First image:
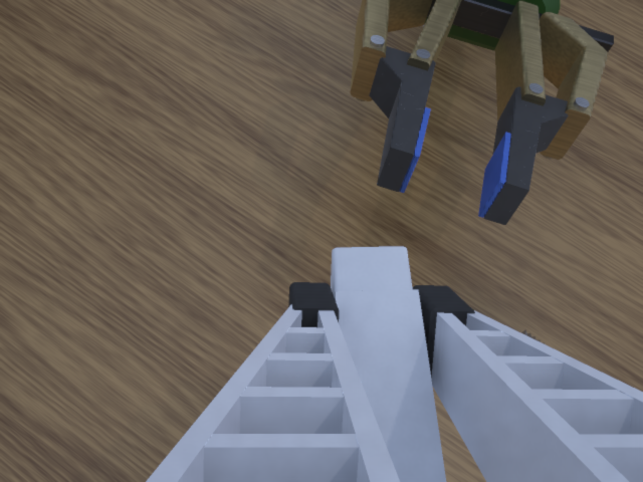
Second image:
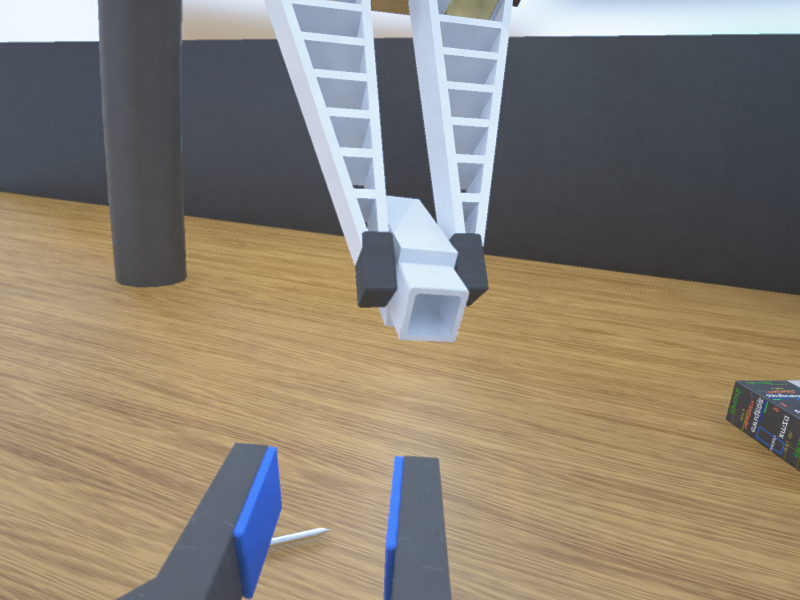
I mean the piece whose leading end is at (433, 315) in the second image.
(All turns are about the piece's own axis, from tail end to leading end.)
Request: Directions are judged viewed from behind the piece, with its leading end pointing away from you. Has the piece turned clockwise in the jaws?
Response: no

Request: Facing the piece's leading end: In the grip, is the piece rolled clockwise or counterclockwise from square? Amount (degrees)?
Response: clockwise, 4.6°

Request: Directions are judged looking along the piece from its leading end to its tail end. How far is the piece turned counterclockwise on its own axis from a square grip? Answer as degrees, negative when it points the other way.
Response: -4.6

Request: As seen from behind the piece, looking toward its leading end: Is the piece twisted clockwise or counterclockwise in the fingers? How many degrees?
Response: counterclockwise, 4.6°
